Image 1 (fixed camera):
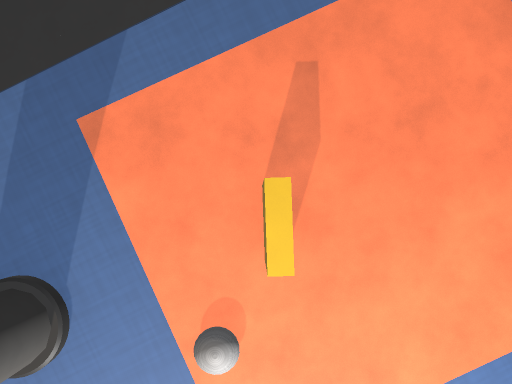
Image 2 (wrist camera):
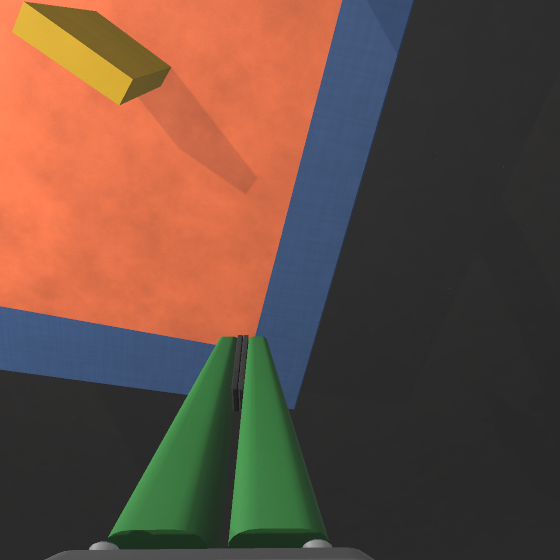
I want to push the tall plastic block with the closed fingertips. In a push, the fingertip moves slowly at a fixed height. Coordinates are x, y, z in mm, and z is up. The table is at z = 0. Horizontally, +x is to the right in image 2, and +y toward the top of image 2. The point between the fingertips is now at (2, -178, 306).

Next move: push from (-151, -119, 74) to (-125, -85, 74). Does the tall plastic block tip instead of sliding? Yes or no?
Yes
